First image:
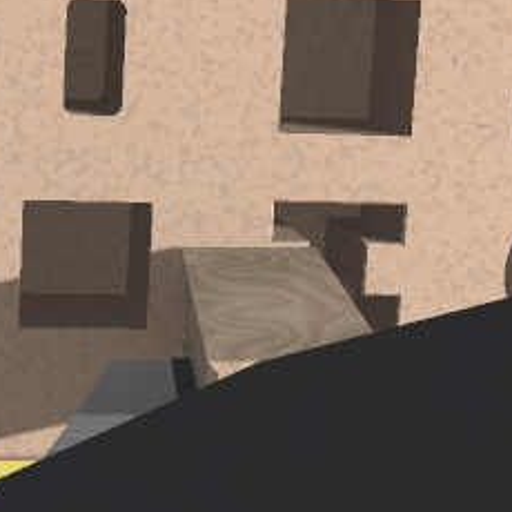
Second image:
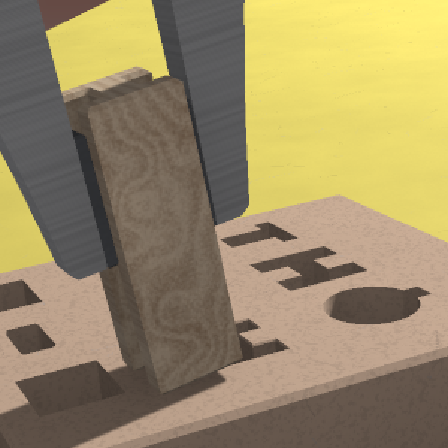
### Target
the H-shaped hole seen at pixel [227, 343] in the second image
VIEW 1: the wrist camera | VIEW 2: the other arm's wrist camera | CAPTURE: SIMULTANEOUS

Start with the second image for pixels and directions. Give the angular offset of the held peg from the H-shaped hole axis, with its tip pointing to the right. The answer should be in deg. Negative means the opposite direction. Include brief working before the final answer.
Tip at (182, 363)
50 mm back along its center line: (119, 108)
If it were straight, that would be at (154, 99)
The difference has a component of 35.0 px to the left
At about 5.91 px/mm, that's 35.0 / 5.91 = 5.9 mm
Its rear end leans asin(5.9 / 50) = 7° that way, so its tip points to the right
Answer: +7
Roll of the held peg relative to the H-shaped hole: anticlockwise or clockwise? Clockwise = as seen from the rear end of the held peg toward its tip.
Anticlockwise
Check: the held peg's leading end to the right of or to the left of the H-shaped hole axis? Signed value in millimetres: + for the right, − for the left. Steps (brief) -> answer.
Tip at (182, 363), H-shaped hole at (227, 343)
Gap along the axis ≈ 1.2 mm
Pushed straight in, it lands at (183, 369)
Its miss has a component of 46.3 px to the left
Scale that way ≈ 5.18 px/mm
Offset = 46.3 / 5.18 = 8.9 mm
Answer: -8.9
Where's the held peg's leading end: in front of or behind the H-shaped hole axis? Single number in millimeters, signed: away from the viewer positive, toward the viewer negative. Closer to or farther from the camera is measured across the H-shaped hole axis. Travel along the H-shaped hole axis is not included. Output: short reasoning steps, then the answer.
The second image: tip at (182, 363), H-shaped hole at (227, 343)
The first image: tip at (246, 310), H-shaped hole at (336, 269)
Let g be the gap along the axis, d the offset away from the second image's camera, and s the offset to the right in the second image
s ≈ -8.9 mm
In the second image it looks -3.0 mm out along the axis: 0.91 g + 0.42 d + 0.01 s = -3.0
In the first image it looks 11.4 mm across the axis (down is positive): -0.97 d - 0.24 s = 11.4
Solving: g = 1.2 mm, d = -9.6 mm
Answer: -9.6
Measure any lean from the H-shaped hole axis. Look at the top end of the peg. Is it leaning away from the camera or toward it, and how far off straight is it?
Toward the camera, 3 degrees
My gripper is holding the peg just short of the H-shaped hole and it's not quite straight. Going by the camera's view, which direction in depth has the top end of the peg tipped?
Toward the camera
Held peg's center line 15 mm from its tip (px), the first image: (258, 341)
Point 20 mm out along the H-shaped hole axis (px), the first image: (383, 307)
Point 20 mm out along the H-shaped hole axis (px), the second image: (219, 248)
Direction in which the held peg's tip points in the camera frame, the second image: [0.22, 0.87, 0.45]
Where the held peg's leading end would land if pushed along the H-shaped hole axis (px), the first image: (244, 308)
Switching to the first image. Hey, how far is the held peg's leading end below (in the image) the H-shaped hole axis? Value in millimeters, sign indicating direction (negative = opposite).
+4.9
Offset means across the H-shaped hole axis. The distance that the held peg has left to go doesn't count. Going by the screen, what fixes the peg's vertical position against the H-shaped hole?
Bring it higher
